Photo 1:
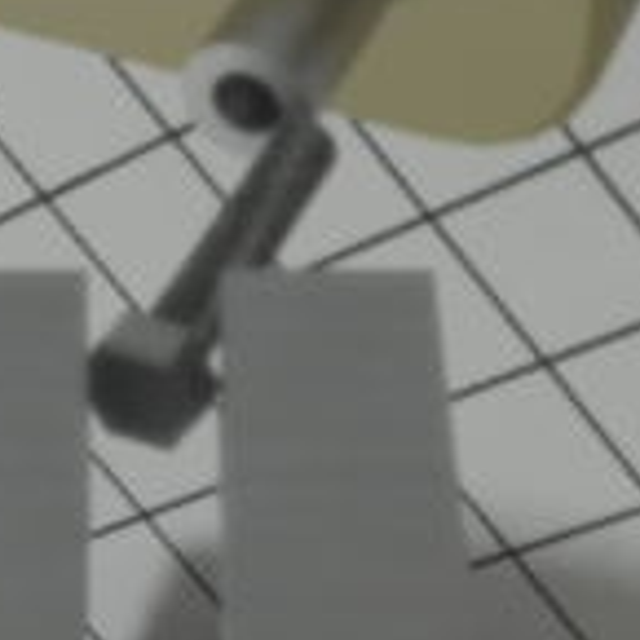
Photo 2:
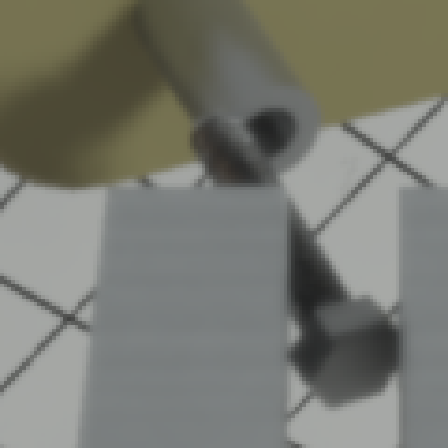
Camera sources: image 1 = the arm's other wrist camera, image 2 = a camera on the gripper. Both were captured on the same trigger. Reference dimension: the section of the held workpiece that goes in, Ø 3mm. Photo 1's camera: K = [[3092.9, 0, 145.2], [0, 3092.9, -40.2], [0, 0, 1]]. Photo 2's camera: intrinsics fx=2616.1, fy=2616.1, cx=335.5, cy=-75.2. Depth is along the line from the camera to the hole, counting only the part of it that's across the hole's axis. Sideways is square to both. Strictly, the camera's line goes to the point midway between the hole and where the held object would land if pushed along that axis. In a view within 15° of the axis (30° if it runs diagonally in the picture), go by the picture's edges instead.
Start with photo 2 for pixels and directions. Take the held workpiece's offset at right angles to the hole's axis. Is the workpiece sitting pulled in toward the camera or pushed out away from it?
Pulled in toward the camera, 2.2 mm.
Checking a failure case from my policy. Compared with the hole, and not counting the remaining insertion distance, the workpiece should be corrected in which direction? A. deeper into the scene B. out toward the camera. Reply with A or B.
A
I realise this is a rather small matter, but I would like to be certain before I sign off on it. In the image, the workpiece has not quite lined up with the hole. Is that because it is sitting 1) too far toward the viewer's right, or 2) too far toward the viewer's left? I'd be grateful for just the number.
2
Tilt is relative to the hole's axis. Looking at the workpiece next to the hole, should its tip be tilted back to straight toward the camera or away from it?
Its tip should be tilted back away from the camera.
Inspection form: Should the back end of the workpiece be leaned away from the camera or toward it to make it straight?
The back end should be leaned 2° toward the camera.
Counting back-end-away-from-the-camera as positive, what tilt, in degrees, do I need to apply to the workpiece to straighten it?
-2 degrees
